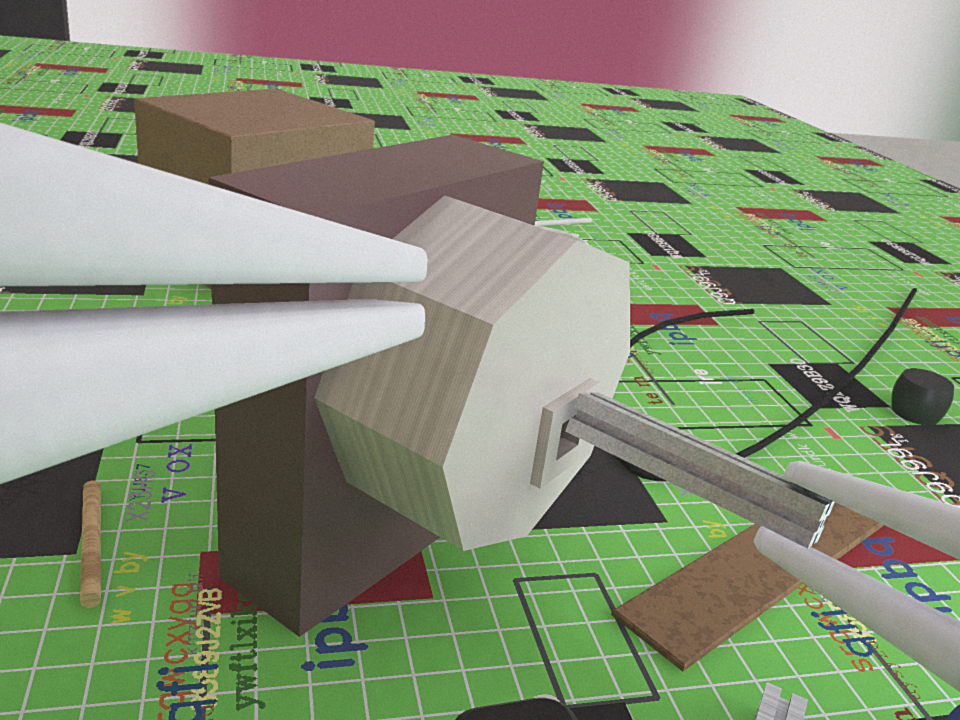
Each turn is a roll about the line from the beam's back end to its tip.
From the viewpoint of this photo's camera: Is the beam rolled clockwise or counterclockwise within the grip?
counterclockwise
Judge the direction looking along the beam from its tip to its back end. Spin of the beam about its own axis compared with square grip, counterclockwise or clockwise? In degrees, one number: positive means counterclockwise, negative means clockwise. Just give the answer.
-10
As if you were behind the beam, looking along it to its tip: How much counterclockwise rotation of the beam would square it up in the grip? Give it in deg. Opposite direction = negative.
-10
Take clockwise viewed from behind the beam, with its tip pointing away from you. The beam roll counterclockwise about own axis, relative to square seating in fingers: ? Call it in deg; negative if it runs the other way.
10
